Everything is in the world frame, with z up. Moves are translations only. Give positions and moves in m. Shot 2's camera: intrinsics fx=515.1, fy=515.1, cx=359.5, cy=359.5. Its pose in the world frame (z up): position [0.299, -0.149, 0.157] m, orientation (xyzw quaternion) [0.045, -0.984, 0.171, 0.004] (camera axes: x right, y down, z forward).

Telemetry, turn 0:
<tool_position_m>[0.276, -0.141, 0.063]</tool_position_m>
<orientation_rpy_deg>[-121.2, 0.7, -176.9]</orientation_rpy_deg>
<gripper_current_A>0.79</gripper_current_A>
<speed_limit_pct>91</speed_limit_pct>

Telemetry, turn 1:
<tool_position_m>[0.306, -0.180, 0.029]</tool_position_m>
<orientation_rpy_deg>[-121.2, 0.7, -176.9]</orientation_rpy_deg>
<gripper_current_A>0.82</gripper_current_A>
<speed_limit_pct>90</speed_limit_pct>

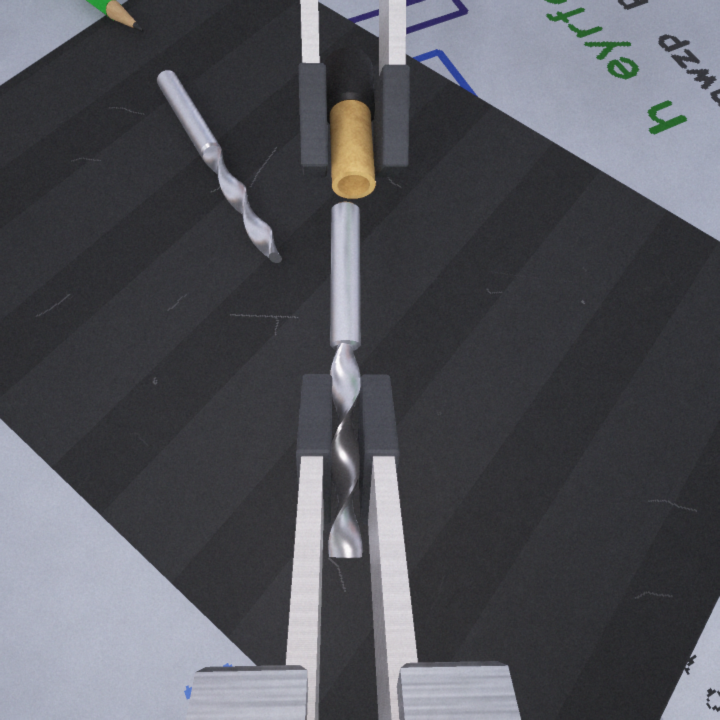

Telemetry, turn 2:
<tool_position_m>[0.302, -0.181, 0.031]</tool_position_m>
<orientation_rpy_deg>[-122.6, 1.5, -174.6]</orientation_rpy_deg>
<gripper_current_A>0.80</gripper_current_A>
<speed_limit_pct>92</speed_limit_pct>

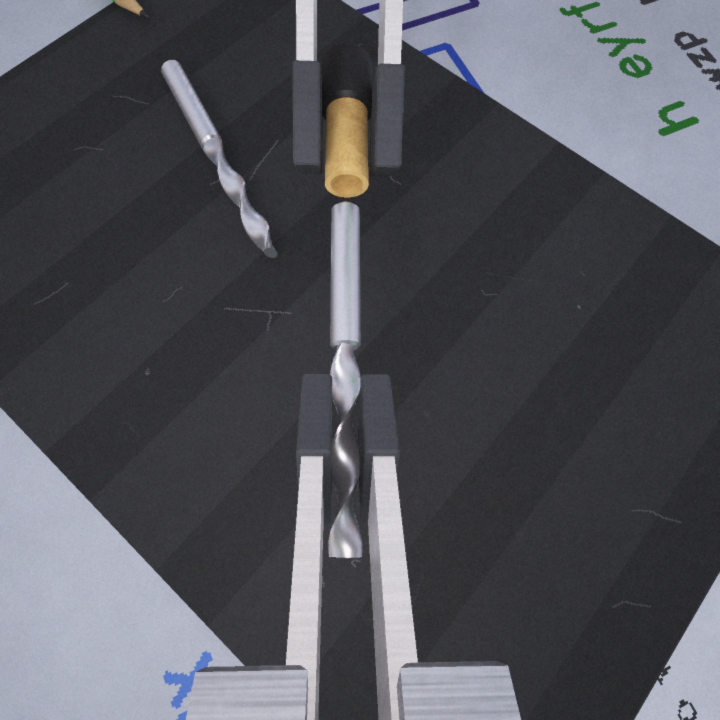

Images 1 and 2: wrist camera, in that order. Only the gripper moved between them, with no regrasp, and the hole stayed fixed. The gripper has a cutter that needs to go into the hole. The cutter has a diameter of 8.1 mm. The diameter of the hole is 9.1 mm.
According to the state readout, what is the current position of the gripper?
[0.302, -0.181, 0.031]

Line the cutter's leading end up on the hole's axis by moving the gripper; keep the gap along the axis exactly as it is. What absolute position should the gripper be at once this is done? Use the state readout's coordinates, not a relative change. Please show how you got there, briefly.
Now at [0.302, -0.181, 0.031]
Move by [0.000, 0.000, 0.004]
x: 0.302 + 0.000 = 0.302
y: -0.181 + 0.000 = -0.181
z: 0.031 + 0.004 = 0.035
Answer: [0.302, -0.181, 0.035]
